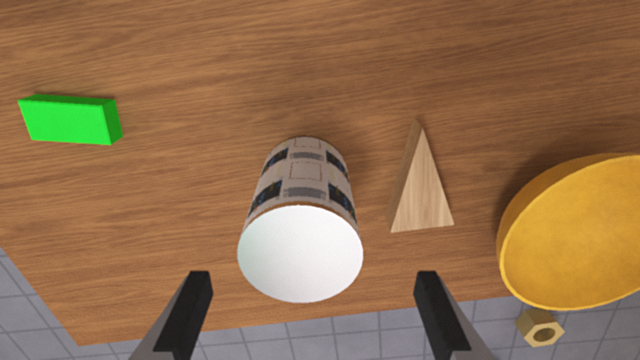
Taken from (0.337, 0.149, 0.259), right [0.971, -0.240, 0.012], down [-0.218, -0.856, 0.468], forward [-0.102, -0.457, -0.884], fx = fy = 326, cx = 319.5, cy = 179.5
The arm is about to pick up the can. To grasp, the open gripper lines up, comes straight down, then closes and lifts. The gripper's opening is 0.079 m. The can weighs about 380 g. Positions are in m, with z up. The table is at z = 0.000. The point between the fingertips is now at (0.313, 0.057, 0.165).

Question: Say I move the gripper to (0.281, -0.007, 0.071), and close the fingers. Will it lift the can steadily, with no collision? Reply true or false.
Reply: false

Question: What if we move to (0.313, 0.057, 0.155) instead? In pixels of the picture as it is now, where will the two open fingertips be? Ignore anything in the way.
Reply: (218, 264) and (408, 264)

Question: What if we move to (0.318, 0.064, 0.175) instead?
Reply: (210, 286) and (433, 286)
